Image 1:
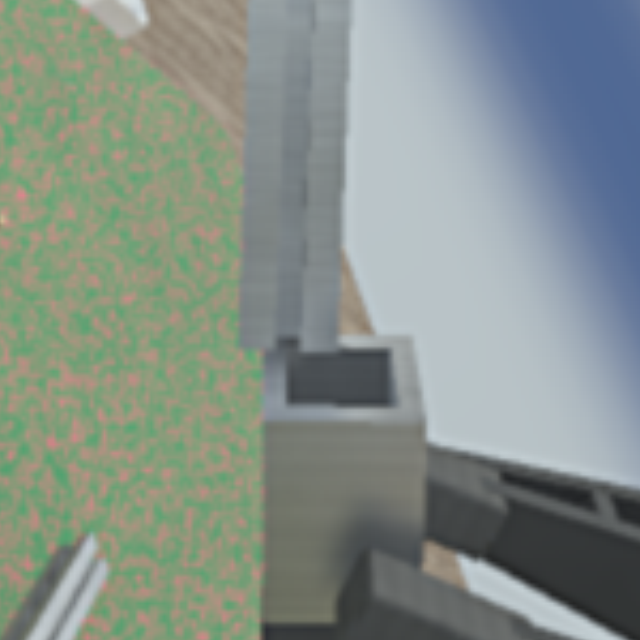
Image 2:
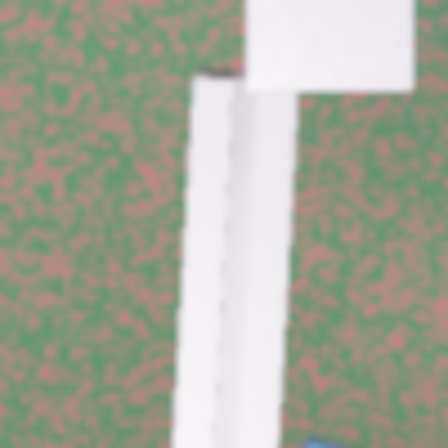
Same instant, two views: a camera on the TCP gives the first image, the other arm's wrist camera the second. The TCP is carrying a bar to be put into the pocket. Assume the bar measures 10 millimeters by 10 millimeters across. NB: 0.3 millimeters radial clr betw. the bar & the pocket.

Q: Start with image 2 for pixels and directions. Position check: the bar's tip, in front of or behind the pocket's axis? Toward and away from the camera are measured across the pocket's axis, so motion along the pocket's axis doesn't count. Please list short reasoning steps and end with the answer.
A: Image 2: tip at (247, 75), pocket at (327, 77)
Image 1: tip at (287, 327), pocket at (340, 375)
Let g be the gap along the axis, d the offset away from image 2's camera, and s the offset to the right in image 2
s ≈ -8.0 mm
In image 2 it looks -0.2 mm out along the axis: 0.99 g - 0.14 d = -0.2
In image 1 it looks -5.6 mm across the axis (right is positive): -1.0 d + 0.05 s = -5.6
Solving: g = 0.5 mm, d = 5.2 mm
Final answer: behind
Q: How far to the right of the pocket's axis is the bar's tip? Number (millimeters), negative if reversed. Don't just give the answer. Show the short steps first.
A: Tip at (247, 75), pocket at (327, 77)
Gap along the axis ≈ 0.6 mm
Pushed straight in, it lands at (247, 70)
Its miss has a component of 80.2 px to the left
Scale that way ≈ 10.07 px/mm
Offset = 80.2 / 10.07 = 8.0 mm
Final answer: -8.0
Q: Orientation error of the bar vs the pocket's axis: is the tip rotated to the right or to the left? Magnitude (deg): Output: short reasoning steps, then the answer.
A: Tip at (247, 75)
30 mm back along its center line: (230, 369)
If it were straight, that would be at (246, 367)
The difference has a component of 15.8 px to the left
At about 9.82 px/mm, that's 15.8 / 9.82 = 1.6 mm
Its rear end leans asin(1.6 / 30) = 3° that way, so its tip points to the right
Final answer: 3° right
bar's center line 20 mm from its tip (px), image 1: (293, 138)
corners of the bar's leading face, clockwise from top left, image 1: (239, 302), (334, 306), (338, 352), (237, 348)
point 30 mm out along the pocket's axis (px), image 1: (344, 82)
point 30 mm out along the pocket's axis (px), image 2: (326, 378)
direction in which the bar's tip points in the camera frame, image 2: [0.06, -1.00, -0.04]
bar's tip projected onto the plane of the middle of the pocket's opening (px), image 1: (287, 332)
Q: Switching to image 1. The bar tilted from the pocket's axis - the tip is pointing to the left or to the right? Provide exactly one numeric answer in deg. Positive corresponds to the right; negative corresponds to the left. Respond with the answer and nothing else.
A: -1
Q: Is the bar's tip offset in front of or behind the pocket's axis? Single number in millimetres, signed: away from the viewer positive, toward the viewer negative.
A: 7.8
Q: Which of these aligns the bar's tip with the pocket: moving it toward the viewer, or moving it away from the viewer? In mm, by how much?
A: 7.8 mm toward
